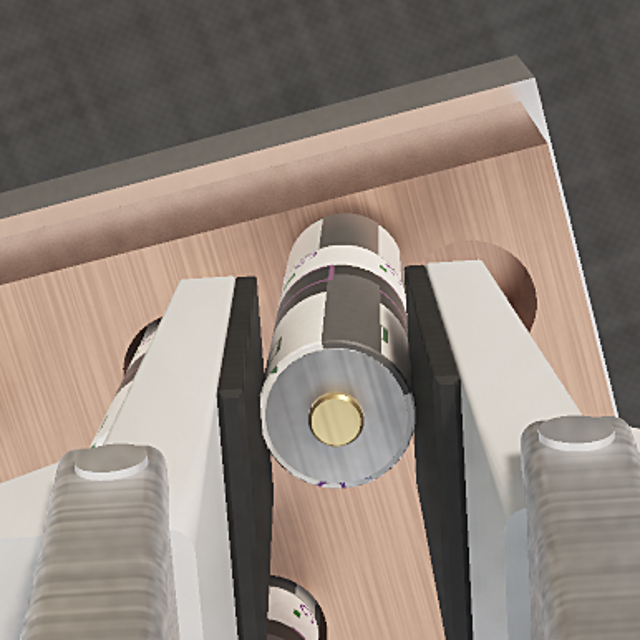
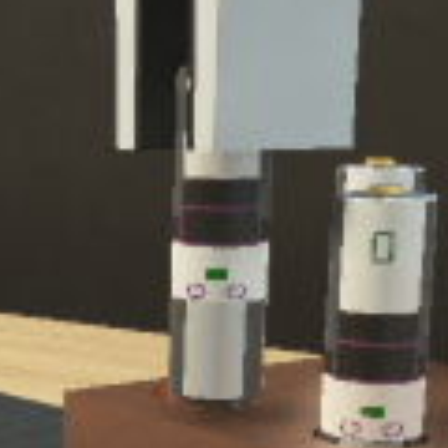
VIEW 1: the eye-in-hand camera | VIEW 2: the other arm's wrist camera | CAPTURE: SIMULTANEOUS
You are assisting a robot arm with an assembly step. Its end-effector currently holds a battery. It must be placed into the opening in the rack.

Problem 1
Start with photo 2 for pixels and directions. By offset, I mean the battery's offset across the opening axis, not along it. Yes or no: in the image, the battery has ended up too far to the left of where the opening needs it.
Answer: No
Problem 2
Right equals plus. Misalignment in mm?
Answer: 2.0 mm
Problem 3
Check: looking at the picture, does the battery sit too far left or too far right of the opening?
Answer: Too far right
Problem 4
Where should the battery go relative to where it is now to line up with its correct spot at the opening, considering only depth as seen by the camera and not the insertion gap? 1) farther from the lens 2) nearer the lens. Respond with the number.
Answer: 1
